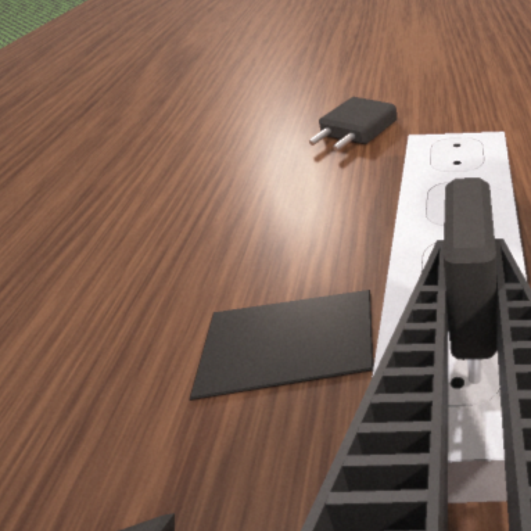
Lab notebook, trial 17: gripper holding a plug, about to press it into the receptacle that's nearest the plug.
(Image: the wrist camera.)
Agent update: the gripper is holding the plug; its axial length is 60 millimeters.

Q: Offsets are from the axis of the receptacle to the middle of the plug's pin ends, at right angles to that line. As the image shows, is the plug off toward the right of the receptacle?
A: Yes

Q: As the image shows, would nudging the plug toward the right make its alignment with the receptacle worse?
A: Yes

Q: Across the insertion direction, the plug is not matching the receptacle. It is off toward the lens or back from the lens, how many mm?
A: Toward the lens, 2 mm.

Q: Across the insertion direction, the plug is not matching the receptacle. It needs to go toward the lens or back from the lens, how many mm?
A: Back from the lens, 2 mm.
